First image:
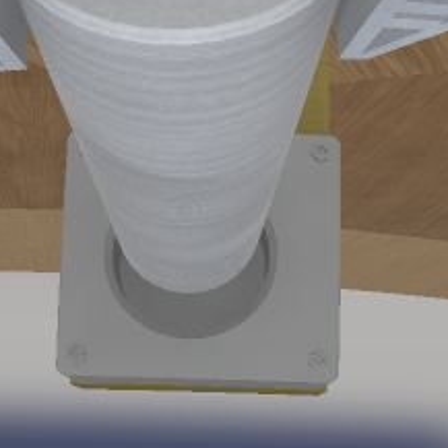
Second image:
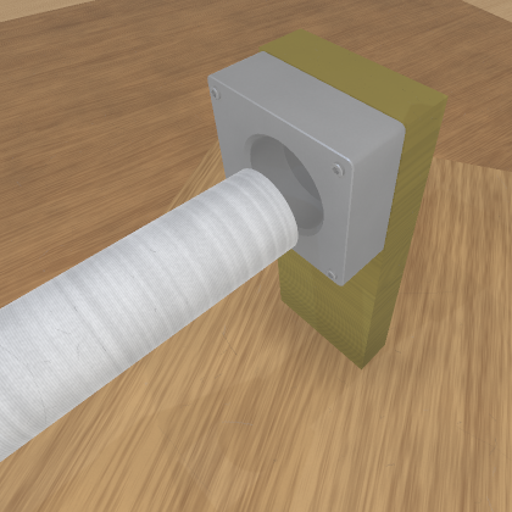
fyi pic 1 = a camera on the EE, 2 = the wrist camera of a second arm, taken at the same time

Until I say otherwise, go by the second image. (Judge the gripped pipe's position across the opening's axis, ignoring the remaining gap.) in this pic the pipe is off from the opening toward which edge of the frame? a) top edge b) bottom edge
b
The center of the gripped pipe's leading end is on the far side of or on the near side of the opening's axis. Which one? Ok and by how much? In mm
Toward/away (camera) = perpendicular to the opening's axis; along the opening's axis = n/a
Far side, 4.2 mm
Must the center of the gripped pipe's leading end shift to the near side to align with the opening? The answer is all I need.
Yes
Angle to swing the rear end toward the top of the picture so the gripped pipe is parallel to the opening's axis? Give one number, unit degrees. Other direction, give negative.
-1
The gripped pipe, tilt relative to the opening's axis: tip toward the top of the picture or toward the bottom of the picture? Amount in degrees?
Down, 1 degree
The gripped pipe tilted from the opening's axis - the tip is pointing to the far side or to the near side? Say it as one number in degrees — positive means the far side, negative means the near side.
0
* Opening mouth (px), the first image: [190, 253]
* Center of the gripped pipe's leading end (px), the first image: [188, 223]
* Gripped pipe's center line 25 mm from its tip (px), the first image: [187, 196]
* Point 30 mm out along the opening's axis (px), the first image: [186, 224]
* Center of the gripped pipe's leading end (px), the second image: [266, 209]
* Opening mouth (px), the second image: [281, 187]
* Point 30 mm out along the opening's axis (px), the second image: [219, 229]
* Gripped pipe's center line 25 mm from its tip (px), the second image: [213, 244]
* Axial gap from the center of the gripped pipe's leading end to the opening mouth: 8.6 mm
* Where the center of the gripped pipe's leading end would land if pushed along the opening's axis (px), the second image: [282, 198]
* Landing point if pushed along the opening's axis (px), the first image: [189, 231]
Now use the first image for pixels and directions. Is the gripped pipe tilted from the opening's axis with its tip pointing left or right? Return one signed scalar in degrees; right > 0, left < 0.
-1
